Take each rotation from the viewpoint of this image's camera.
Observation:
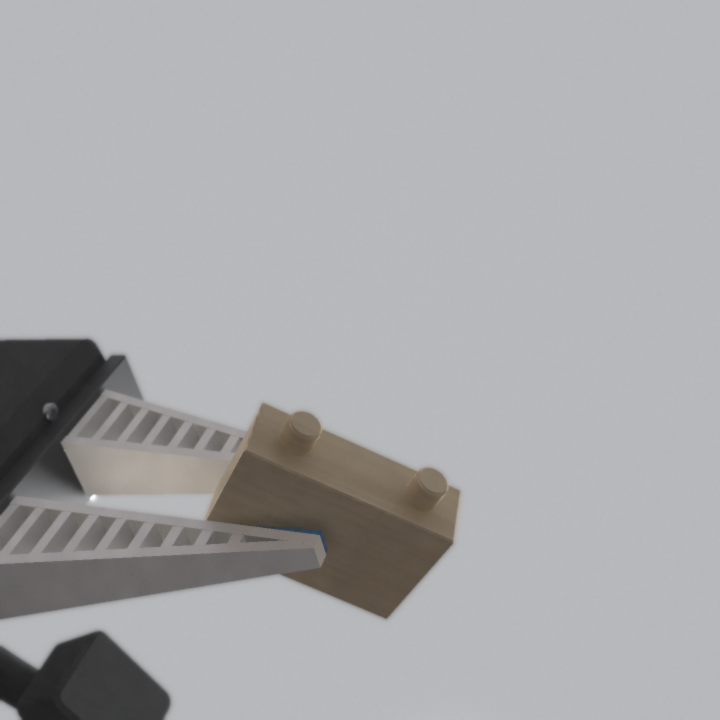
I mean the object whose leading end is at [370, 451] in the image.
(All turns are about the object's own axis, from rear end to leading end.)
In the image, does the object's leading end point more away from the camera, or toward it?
Toward
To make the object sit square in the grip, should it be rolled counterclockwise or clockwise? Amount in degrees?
8° clockwise
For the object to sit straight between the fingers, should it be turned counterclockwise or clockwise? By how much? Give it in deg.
8° clockwise
